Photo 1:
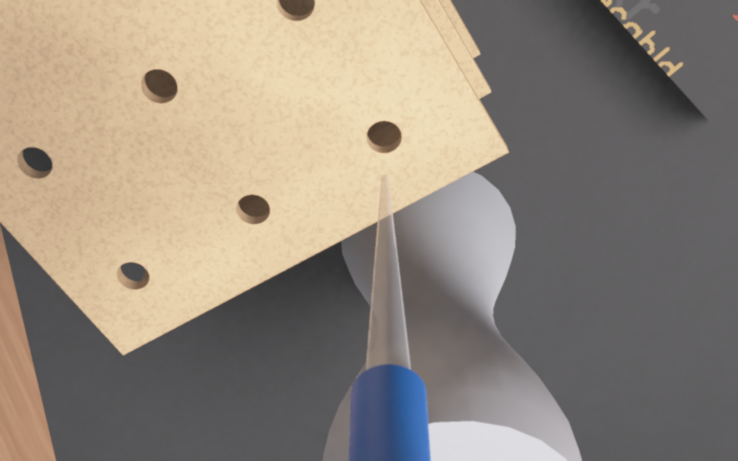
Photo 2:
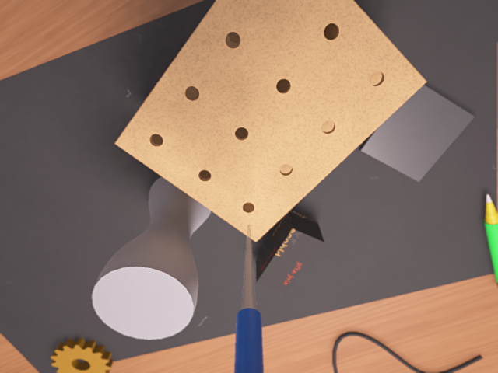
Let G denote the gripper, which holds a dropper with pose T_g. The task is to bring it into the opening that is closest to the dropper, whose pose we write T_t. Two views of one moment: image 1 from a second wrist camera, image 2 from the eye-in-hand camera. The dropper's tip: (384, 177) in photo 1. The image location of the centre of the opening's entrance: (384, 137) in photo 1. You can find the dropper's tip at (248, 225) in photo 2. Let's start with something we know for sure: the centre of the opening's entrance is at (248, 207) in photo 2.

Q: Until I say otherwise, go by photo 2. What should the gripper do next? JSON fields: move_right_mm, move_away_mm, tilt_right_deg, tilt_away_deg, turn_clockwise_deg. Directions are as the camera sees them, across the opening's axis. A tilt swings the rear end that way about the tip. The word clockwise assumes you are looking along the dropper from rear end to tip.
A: {"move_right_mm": -0.2, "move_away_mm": 0.0, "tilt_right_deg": 0, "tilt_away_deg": 0, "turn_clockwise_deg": 0}
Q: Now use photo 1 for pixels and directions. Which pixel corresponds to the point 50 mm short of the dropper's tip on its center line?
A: (388, 362)
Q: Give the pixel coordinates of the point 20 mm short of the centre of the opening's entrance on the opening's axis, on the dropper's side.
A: (384, 187)
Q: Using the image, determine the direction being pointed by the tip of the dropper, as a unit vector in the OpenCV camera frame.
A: [0.01, -0.50, 0.87]
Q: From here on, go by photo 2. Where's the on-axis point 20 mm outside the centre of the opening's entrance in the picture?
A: (248, 229)
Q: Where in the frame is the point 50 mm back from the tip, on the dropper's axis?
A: (248, 304)
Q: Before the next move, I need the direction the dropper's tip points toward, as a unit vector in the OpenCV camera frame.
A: [0.00, -0.46, 0.89]
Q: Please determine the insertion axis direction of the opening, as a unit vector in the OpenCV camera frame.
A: [0.00, -0.46, 0.89]
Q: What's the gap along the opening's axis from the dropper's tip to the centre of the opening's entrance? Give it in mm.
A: 17 mm
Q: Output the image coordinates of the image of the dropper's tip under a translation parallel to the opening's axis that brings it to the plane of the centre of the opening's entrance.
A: (248, 207)
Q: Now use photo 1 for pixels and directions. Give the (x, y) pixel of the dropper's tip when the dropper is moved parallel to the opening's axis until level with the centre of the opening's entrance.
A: (384, 136)
